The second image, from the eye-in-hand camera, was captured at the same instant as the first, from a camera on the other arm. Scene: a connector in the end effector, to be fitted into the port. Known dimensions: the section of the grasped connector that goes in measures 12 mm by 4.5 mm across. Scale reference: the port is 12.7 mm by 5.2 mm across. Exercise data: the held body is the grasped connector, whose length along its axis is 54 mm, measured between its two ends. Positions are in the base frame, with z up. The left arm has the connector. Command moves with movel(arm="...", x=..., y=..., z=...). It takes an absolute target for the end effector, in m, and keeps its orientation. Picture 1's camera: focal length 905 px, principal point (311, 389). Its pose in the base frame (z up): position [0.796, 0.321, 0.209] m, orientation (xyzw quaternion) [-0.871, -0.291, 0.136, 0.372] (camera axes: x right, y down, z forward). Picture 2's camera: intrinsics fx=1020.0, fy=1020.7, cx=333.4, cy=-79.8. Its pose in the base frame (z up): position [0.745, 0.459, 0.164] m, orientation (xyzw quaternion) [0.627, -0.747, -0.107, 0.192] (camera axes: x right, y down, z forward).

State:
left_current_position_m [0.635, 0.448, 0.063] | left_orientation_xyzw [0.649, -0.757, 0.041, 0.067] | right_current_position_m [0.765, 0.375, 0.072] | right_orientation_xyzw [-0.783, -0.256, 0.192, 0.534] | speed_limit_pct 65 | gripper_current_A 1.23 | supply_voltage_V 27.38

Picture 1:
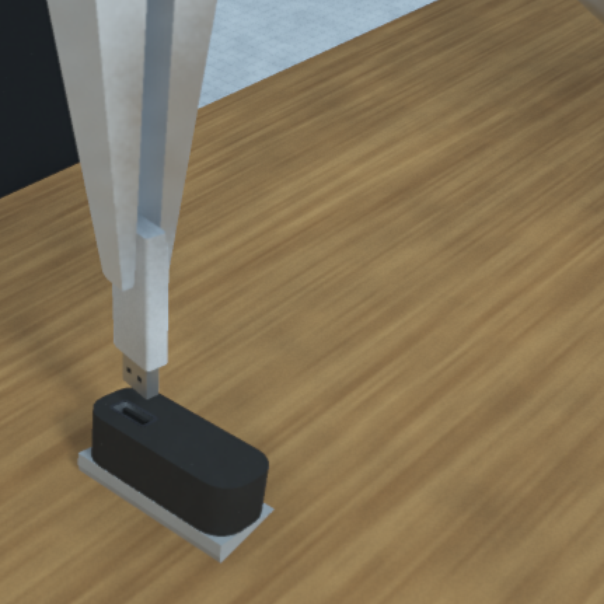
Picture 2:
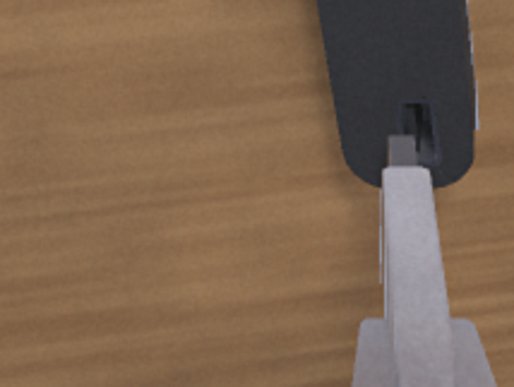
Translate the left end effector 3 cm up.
movel(arm="left", x=0.635, y=0.448, z=0.093)
